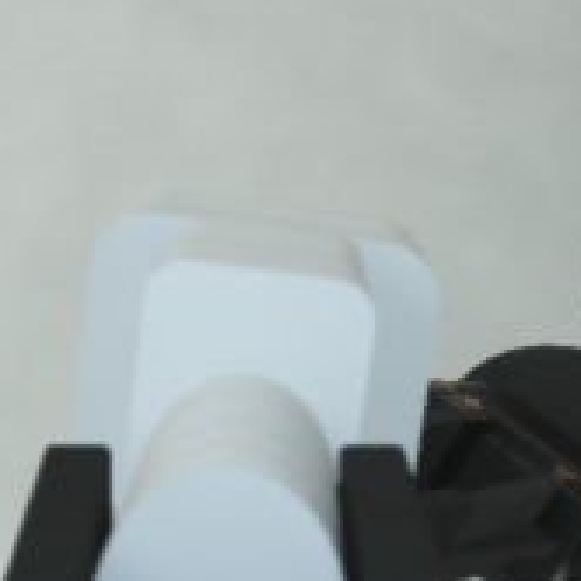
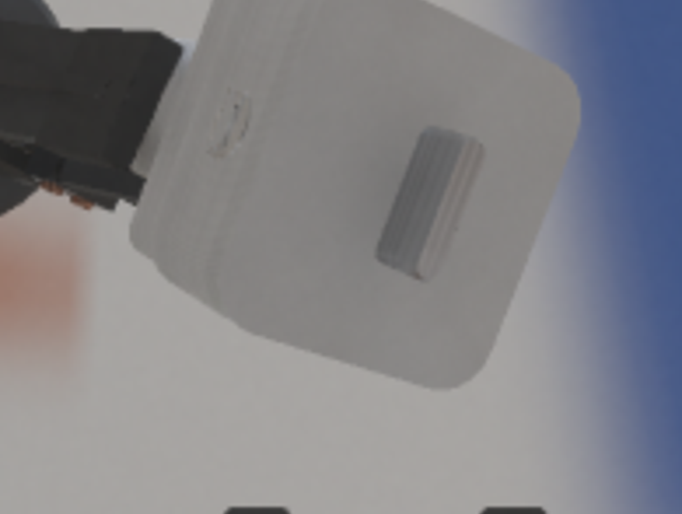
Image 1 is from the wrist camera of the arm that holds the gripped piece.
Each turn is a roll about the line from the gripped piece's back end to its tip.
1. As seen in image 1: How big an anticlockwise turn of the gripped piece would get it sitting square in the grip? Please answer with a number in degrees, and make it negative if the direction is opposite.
7
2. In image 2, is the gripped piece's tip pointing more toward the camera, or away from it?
Toward
